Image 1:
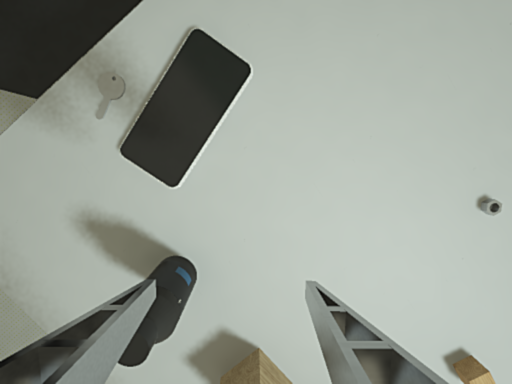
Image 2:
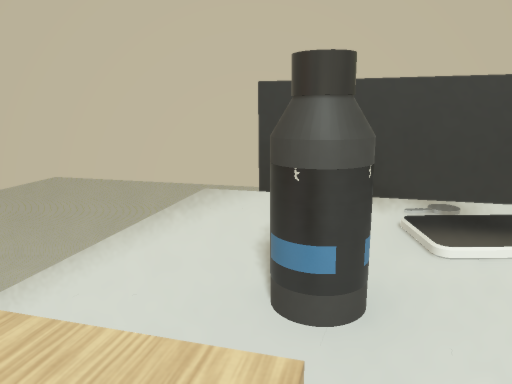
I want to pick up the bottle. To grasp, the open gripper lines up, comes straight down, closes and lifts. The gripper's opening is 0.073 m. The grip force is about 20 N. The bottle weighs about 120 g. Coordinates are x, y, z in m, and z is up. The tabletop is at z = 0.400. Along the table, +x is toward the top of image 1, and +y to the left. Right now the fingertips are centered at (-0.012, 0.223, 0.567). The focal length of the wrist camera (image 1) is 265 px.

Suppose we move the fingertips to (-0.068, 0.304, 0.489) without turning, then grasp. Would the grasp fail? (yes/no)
yes

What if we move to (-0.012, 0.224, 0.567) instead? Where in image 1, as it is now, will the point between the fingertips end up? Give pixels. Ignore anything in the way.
(228, 288)

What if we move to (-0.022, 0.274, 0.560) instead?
(134, 300)

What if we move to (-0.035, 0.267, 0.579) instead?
(132, 352)

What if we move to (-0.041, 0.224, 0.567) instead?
(230, 343)
